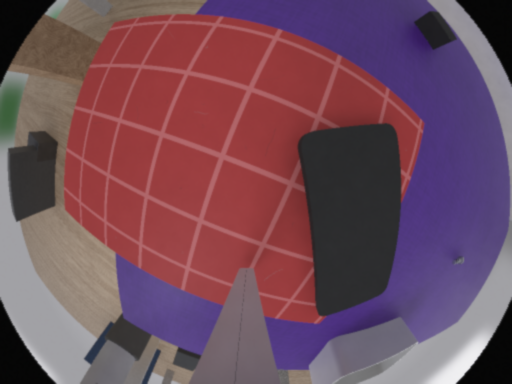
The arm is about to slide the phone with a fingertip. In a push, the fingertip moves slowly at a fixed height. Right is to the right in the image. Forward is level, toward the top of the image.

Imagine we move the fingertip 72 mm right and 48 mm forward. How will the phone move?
It slides, and turns clockwise by about 20° (seen from above).

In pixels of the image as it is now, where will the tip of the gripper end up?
(349, 207)

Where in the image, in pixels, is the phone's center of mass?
(360, 237)

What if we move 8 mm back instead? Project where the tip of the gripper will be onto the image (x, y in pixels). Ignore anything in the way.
(247, 278)

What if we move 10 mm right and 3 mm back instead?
(260, 273)

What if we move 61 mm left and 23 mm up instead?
(159, 281)

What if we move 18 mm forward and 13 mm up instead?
(244, 260)
